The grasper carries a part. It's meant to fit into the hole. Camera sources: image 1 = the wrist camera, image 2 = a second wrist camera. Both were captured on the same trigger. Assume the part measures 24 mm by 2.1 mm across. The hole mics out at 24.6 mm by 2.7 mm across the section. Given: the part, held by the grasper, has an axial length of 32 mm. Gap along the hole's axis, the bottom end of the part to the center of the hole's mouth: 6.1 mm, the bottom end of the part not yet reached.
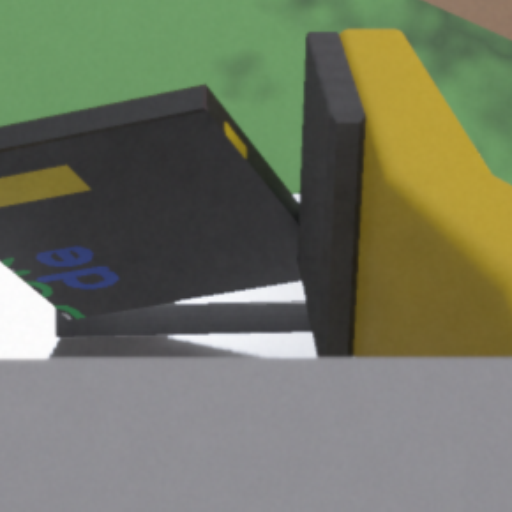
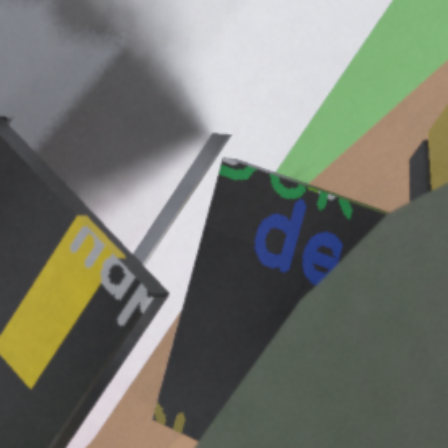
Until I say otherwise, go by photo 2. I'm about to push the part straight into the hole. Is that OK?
No. Tilt the part's rear end 18.6° left and 13.8° away from the camera, pivoting on its leading end. Then push it straight in.
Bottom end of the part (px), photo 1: [201, 287]
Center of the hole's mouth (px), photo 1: [198, 318]
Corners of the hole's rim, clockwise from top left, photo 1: [56, 307], [338, 301], [341, 330], [56, 336]
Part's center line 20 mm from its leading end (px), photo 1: [109, 195]
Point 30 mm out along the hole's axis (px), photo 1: [215, 143]
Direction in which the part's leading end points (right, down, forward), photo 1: [0.38, 0.48, 0.79]
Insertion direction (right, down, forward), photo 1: [0.00, 0.58, 0.81]
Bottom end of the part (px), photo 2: [193, 288]
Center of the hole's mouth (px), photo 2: [149, 244]
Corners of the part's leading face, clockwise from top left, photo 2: [221, 156], [235, 158], [165, 417], [150, 419]
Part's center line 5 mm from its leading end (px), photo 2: [236, 306]
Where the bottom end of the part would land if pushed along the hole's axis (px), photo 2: [149, 244]
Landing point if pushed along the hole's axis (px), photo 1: [198, 318]
